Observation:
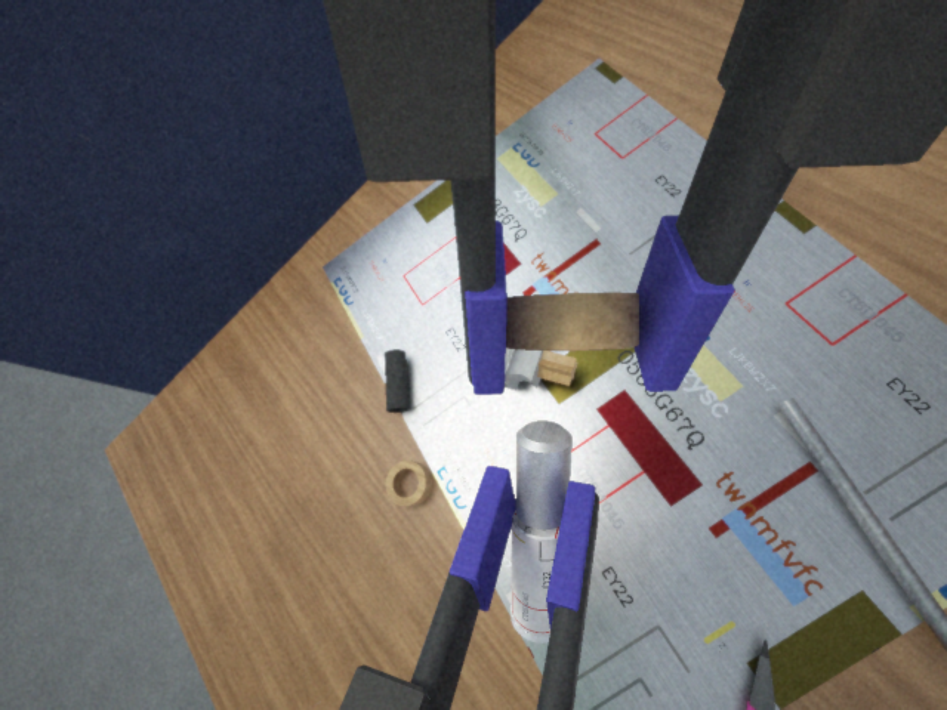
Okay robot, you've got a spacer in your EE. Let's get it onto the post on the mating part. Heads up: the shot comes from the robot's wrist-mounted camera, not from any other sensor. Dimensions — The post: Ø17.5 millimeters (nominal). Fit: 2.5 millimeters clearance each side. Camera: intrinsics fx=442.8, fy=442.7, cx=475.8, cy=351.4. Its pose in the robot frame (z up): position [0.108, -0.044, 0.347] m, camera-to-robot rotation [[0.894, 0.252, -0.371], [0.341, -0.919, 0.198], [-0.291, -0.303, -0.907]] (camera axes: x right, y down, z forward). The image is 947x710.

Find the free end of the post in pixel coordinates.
[544, 431]

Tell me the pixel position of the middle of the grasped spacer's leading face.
[568, 345]

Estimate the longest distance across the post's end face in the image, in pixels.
44 px

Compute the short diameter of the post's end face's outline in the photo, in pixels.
23 px

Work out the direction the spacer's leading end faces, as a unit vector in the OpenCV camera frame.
[0.02, 1.00, 0.08]

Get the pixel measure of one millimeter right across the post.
3.3

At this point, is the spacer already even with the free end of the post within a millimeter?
No

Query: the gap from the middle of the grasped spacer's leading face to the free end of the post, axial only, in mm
31 mm

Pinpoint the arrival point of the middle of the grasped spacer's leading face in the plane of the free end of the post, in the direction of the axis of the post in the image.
[563, 446]

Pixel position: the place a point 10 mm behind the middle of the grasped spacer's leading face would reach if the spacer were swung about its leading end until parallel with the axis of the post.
[570, 309]

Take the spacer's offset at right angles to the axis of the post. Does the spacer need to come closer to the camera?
No.

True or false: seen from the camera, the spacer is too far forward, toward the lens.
True

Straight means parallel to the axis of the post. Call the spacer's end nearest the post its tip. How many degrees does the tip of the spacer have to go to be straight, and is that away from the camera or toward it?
17°, away from the camera

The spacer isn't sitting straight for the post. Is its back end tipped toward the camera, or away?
Away

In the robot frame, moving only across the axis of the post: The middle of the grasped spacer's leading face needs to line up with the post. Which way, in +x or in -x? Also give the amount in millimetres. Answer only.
-x, 8 mm

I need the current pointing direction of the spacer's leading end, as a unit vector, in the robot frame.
[0.24, -0.89, -0.38]

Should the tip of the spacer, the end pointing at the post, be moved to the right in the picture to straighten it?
No

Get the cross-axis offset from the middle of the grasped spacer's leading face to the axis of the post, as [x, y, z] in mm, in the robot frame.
[-7.6, 2.7, -4.9]

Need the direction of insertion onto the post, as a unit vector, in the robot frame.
[0.13, -0.77, -0.62]
